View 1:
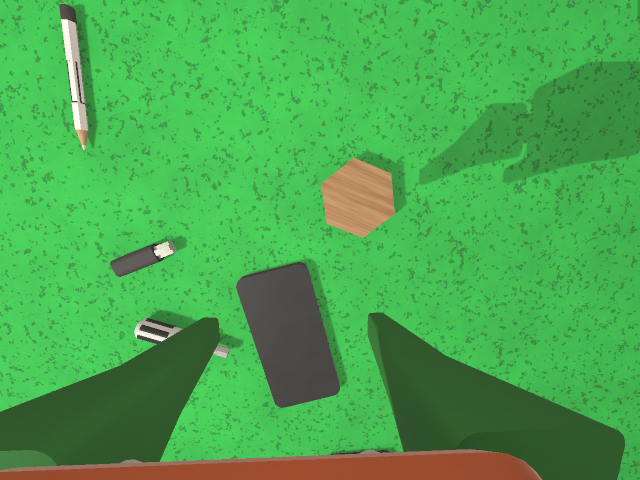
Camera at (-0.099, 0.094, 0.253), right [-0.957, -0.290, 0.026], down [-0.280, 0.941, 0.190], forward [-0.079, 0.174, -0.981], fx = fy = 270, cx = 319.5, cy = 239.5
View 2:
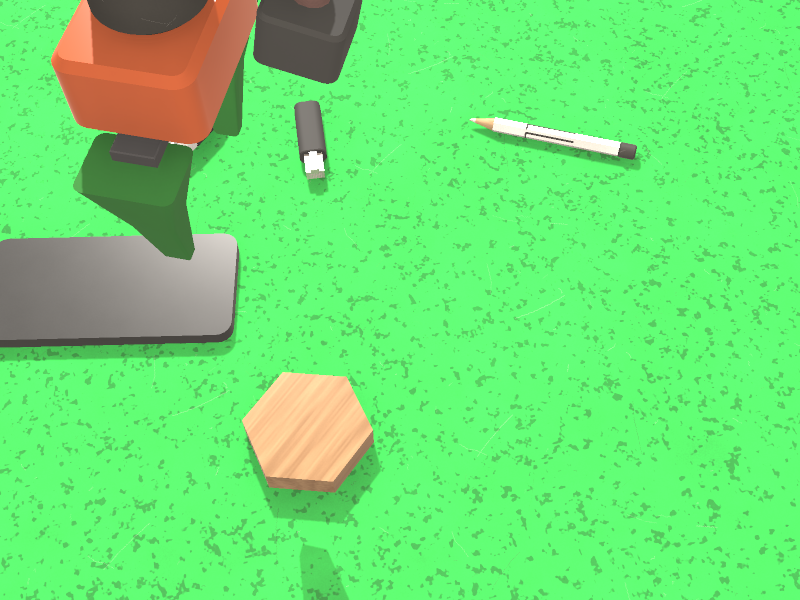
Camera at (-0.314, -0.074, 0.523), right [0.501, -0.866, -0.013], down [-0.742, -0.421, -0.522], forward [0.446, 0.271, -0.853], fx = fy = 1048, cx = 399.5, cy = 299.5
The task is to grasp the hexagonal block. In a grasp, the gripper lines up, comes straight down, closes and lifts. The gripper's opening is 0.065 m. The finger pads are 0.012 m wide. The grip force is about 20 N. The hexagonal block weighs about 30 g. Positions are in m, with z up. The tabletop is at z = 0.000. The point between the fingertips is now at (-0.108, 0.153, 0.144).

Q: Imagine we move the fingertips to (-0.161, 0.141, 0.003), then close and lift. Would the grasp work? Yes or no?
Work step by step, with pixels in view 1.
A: Open fingertips: (327, 255) and (394, 254)
Their height above the table: 0.003 m
Way in: clear.
Between the pads: nothing. They close 0.013 m to the side of it.
Answer: No
